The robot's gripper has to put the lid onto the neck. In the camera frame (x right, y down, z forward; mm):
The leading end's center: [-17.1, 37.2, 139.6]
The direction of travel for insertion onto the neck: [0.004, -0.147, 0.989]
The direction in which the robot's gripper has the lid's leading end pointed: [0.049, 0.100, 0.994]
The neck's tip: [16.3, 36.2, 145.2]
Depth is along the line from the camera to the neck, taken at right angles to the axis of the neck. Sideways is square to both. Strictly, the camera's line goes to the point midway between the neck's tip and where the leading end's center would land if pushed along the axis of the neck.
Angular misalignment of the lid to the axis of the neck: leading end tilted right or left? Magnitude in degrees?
3 degrees right

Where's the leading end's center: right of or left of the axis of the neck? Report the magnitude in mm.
33.3 mm left

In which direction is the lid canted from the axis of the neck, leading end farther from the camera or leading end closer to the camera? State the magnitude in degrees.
14 degrees farther

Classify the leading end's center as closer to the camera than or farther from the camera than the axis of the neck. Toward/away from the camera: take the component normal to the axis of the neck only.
Farther
